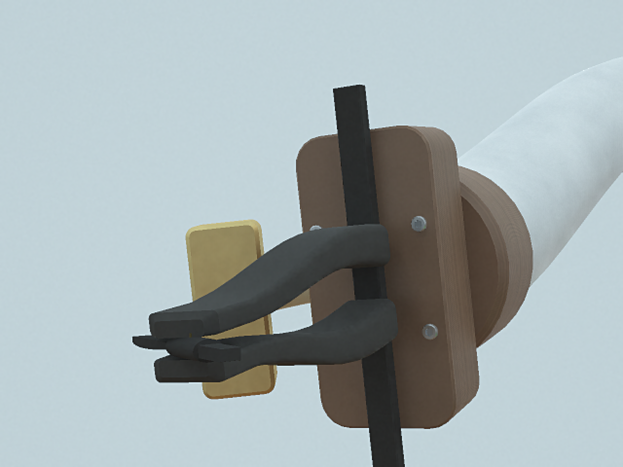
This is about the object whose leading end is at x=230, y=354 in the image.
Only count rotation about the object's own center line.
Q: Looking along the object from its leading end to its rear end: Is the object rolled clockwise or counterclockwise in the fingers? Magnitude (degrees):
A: 5° clockwise

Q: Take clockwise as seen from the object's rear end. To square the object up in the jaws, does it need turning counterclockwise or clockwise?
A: Clockwise

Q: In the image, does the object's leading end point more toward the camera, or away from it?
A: Toward

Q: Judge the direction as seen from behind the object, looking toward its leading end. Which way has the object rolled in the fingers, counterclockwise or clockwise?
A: Counterclockwise
